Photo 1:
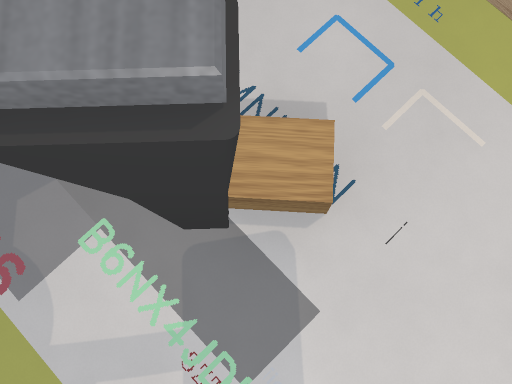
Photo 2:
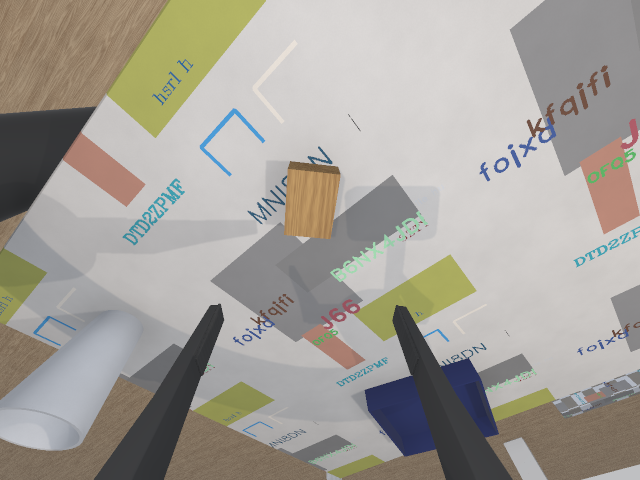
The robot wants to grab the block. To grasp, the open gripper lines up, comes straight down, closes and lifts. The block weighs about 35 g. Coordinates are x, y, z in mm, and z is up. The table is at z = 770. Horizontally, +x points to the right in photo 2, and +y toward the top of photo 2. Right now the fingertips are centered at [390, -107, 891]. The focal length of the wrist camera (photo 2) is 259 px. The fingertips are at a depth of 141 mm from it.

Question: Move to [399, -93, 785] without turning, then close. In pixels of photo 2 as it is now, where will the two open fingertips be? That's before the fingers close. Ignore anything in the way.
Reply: [266, 209] and [373, 211]

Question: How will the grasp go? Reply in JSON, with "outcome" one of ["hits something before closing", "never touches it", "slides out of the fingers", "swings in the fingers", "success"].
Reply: {"outcome": "success"}
